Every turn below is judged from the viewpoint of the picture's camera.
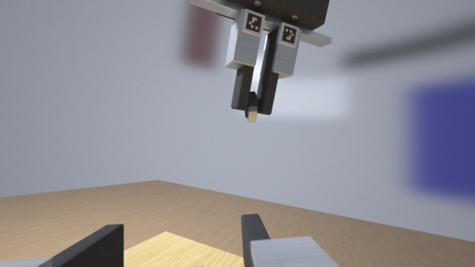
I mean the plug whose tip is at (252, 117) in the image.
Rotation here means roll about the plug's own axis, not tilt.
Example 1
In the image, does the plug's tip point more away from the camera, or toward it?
toward
